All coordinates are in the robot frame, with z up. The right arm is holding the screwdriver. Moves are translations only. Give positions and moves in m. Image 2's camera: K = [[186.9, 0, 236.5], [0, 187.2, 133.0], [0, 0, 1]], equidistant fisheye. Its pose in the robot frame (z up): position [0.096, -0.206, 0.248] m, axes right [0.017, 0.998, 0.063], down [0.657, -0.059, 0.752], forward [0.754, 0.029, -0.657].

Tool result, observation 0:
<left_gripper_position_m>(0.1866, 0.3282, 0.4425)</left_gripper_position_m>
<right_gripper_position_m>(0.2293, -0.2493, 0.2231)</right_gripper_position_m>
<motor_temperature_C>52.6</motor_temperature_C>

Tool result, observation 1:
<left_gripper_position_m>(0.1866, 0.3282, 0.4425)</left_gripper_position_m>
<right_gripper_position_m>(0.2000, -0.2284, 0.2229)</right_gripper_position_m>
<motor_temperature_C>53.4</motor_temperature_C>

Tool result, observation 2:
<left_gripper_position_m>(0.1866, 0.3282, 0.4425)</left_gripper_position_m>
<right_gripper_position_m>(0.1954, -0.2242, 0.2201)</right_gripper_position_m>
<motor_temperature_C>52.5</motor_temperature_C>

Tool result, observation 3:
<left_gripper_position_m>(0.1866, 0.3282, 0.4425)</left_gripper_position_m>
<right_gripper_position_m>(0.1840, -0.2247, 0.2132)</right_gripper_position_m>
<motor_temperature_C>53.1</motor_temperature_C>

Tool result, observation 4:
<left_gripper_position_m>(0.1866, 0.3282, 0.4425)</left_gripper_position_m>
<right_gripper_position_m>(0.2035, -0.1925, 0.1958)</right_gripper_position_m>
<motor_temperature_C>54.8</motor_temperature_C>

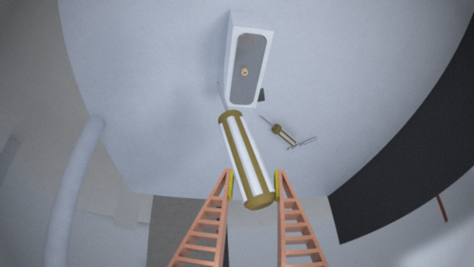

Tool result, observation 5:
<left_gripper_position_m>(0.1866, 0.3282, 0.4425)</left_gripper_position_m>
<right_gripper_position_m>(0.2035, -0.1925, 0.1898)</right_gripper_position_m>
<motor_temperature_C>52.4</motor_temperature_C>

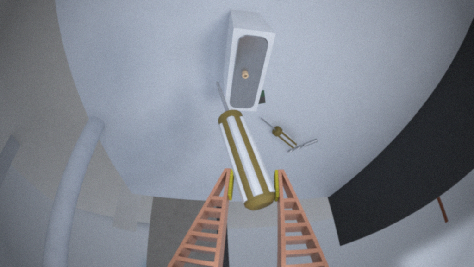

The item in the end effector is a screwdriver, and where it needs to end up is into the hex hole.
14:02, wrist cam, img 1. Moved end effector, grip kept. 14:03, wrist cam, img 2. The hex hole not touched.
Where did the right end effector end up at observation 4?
(0.2035, -0.1925, 0.1958)
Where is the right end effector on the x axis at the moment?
0.2035
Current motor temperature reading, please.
52.4 C
